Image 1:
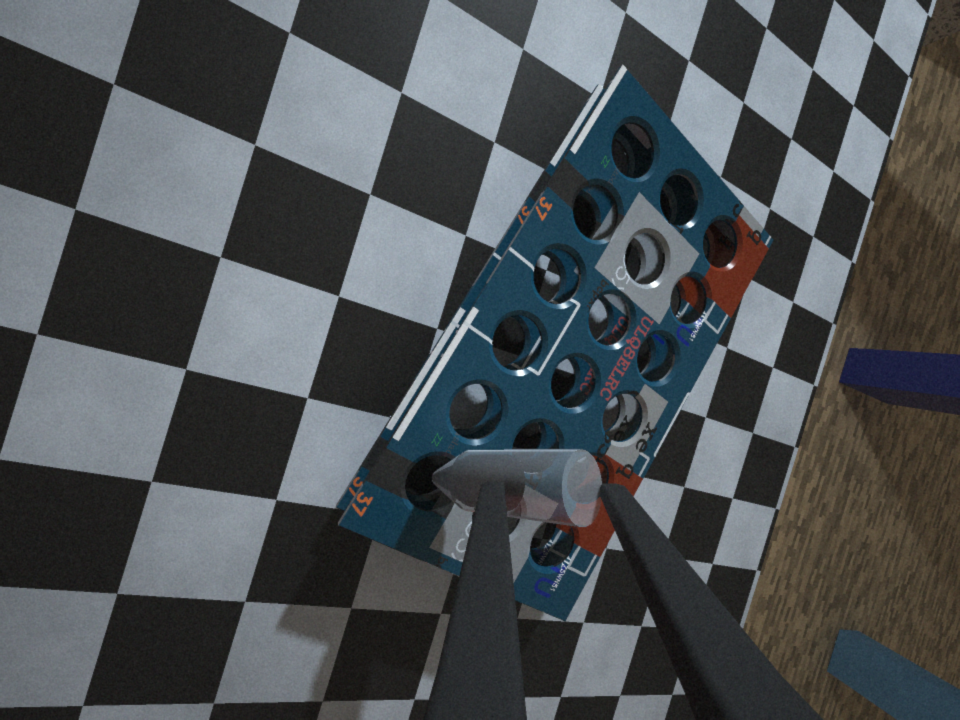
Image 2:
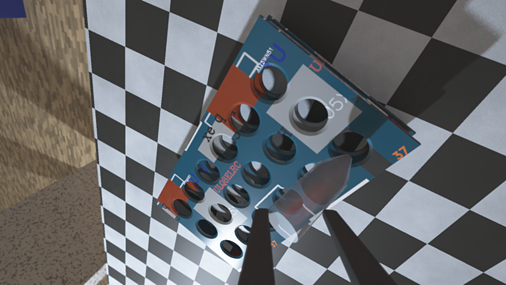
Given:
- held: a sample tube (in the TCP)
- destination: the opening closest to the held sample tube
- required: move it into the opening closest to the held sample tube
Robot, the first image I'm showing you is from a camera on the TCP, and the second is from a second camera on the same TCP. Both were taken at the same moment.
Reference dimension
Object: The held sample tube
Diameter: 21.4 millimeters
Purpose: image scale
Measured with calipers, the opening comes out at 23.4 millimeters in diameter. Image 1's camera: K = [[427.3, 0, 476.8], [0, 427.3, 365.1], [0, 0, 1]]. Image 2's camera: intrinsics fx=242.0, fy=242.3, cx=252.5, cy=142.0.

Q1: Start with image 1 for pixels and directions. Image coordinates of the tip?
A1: [437, 477]

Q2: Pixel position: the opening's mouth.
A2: [434, 484]

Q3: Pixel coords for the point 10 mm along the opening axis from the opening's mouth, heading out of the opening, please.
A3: [441, 494]

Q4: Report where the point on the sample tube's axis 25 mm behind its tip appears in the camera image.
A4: [482, 480]

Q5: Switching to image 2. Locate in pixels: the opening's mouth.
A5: [349, 149]

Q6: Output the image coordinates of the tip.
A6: [348, 157]

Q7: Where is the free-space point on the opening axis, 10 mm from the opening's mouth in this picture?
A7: [348, 156]

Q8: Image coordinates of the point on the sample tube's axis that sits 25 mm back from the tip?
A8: [325, 180]

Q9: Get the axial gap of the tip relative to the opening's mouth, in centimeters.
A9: 0.4

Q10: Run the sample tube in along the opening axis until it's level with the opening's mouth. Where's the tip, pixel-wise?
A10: [348, 154]

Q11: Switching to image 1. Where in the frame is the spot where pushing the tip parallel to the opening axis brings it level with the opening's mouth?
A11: [434, 474]

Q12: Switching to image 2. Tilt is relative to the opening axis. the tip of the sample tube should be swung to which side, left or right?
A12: left

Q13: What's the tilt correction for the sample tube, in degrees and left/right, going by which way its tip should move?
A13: 26.1° left

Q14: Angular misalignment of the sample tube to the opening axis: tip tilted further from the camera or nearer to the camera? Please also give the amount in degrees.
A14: 11.5 degrees nearer

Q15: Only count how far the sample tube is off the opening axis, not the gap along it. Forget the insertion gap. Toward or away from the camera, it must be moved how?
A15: Toward the camera

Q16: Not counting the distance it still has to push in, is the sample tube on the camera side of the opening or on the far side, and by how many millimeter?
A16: On the far side, 4 mm.
